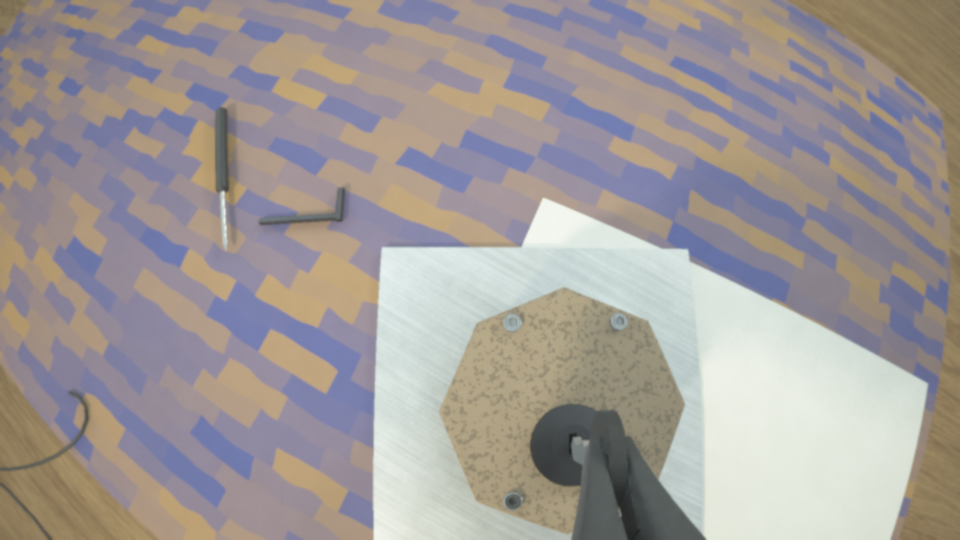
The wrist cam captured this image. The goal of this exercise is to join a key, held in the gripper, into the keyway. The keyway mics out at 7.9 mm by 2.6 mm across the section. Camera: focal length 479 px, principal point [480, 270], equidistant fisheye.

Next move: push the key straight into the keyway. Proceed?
Yes. It's lined up and straight, so guide it straight in.
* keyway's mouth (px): [573, 445]
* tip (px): [575, 446]
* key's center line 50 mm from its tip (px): [618, 464]
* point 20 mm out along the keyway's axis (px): [586, 450]
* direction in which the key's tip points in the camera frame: [0.02, 0.29, 0.96]
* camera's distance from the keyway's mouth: 15.4 cm
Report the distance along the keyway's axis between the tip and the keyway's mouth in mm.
Unclear when looking along the axis: about 0 to 12 mm. A side view would settle it.
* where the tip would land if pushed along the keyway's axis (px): [572, 445]
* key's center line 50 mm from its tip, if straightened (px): [622, 463]
